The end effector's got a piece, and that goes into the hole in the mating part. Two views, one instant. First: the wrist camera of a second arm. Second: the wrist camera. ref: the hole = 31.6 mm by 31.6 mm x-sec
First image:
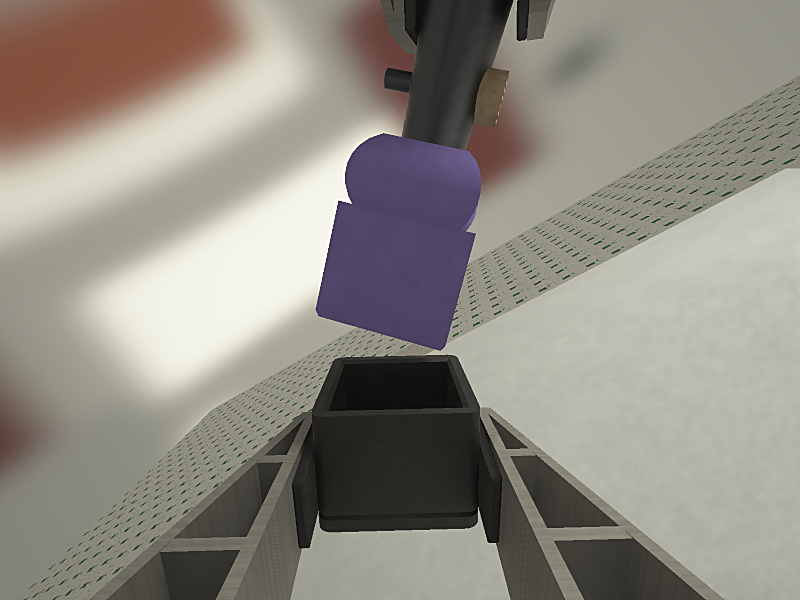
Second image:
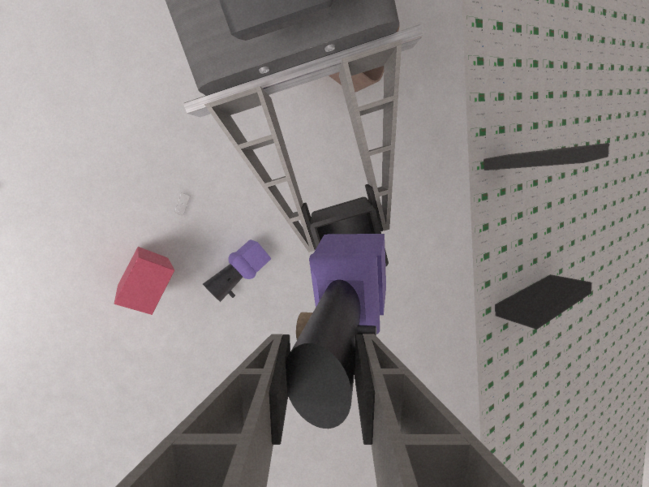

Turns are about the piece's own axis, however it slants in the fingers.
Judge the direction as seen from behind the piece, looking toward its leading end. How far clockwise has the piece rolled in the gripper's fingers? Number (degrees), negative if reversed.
-6
